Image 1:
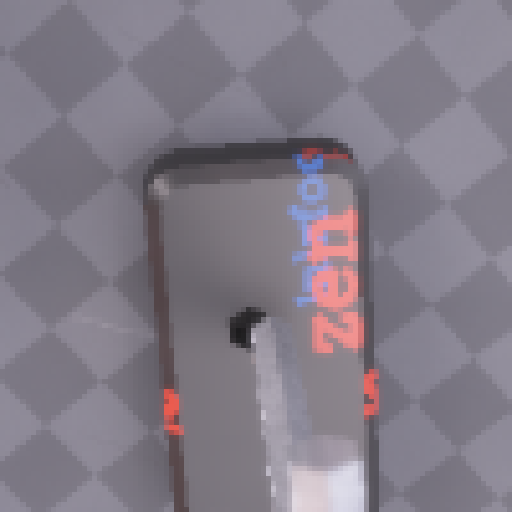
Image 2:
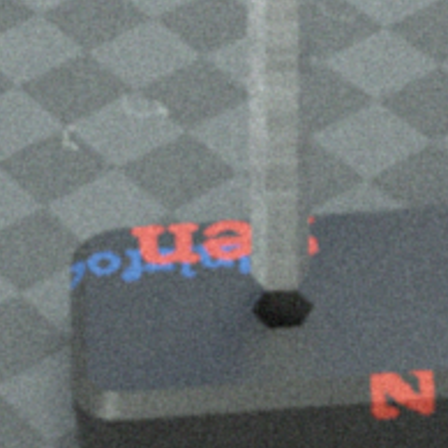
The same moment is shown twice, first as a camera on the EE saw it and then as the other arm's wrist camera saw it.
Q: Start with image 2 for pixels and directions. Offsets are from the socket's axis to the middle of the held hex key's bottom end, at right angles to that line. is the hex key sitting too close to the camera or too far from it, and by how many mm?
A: too far from the camera, 2 mm
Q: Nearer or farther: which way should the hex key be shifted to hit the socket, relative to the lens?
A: Nearer
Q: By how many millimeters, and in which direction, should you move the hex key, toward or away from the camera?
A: 2 mm toward the camera
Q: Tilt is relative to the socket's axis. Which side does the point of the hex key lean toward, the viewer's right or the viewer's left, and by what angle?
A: The viewer's left, 2°
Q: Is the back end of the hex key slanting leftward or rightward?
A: It slants rightward.
